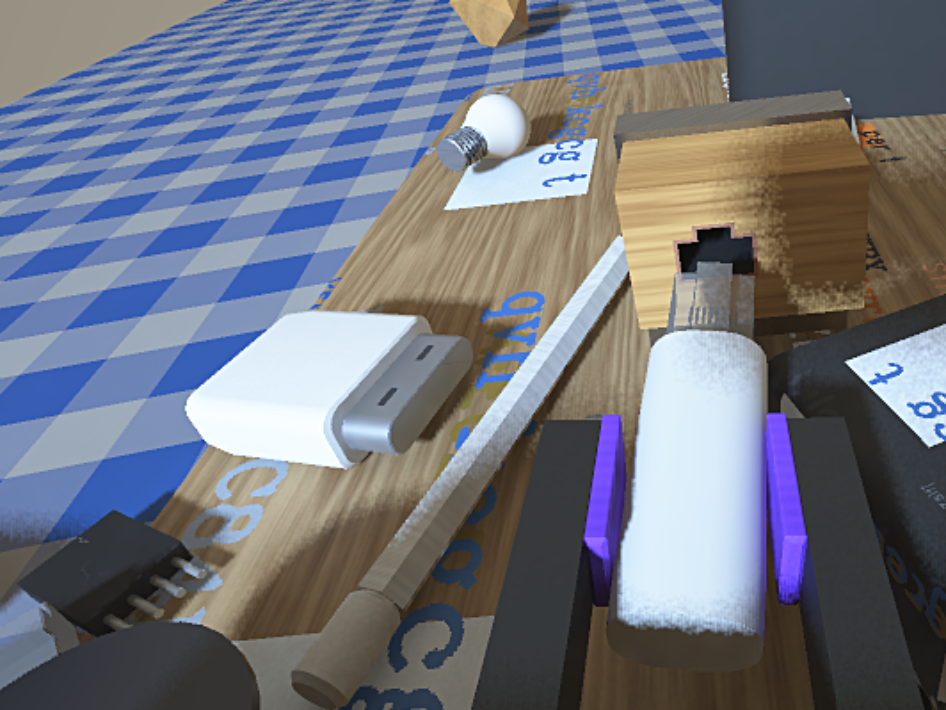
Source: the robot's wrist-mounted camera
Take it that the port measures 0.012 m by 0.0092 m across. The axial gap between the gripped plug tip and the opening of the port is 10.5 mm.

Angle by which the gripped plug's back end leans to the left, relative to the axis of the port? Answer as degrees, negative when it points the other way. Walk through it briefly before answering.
Tip at (714, 289)
50 mm back along its center line: (684, 638)
If it were straight, that would be at (738, 599)
The difference has a component of 59.7 px to the left
At about 10.75 px/mm, that's 59.7 / 10.75 = 5.6 mm
Its back end leans asin(5.6 / 50) = 6° that way, so its tip points to the right
Final answer: 6

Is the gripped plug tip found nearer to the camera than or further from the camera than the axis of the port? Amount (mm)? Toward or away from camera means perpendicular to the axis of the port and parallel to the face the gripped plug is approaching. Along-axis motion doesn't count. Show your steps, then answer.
Tip at (714, 289), port at (716, 258)
Gap along the axis ≈ 10.5 mm
Pushed straight in, it lands at (711, 253)
Its miss has a component of 5.0 px nearer to the camera
Scale that way ≈ 5.29 px/mm
Offset = 5.0 / 5.29 = 0.9 mm
Final answer: Nearer, 0.9 mm

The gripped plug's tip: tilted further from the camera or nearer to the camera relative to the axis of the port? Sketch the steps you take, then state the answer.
If it were straight, the gripped plug would be seen about 34° from end-on
It's seen about 42° from end-on
Its back end leans 42 - 34 = 8° further from the camera, so its tip points nearer to the camera
Final answer: Nearer
